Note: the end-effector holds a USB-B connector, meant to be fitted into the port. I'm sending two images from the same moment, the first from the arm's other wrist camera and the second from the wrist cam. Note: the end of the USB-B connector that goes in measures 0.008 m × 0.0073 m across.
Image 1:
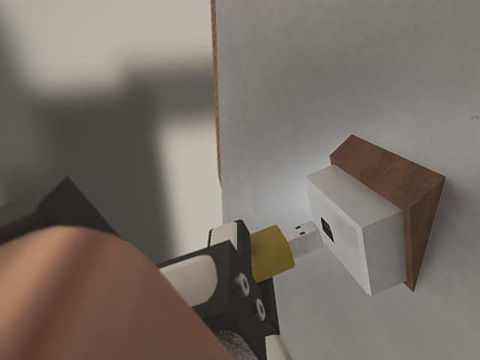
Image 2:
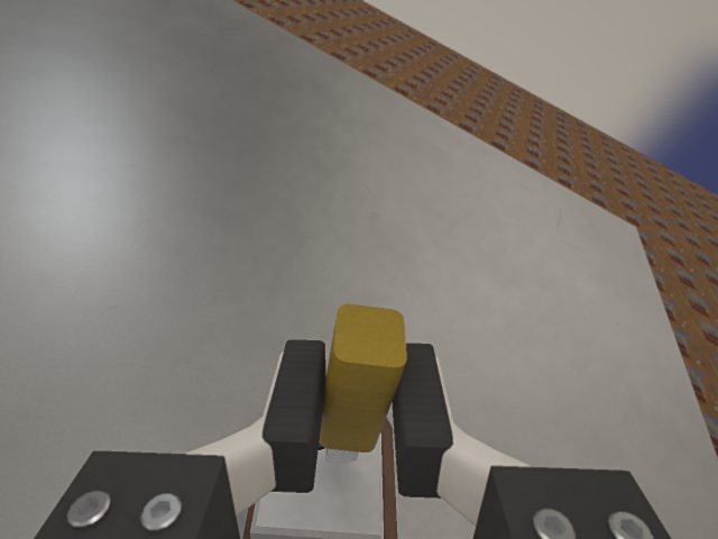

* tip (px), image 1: (316, 232)
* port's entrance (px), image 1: (326, 228)
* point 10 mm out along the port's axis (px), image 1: (302, 238)
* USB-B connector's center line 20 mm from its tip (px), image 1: (264, 253)
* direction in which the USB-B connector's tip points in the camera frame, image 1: [0.93, -0.36, 0.05]
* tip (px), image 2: (341, 447)
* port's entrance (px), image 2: (317, 433)
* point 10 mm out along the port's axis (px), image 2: (320, 413)
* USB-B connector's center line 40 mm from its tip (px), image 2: (367, 344)
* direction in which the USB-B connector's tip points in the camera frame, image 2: [-0.13, 0.73, 0.67]
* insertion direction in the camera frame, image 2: [-0.11, 0.74, 0.67]
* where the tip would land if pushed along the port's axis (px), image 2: (339, 458)
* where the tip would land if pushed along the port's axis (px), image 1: (332, 225)

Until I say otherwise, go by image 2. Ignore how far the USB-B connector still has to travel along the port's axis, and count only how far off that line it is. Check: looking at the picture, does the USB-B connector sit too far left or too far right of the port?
Too far right

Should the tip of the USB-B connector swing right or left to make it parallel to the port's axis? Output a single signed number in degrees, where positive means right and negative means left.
+1

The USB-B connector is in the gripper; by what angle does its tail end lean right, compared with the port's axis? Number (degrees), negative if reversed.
+1

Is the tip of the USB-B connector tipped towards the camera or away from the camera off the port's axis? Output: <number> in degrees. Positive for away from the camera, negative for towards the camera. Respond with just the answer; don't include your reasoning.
0

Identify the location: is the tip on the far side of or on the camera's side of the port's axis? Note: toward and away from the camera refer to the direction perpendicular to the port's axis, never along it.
camera's side

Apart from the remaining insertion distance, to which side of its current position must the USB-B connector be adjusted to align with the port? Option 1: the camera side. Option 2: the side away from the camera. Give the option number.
2
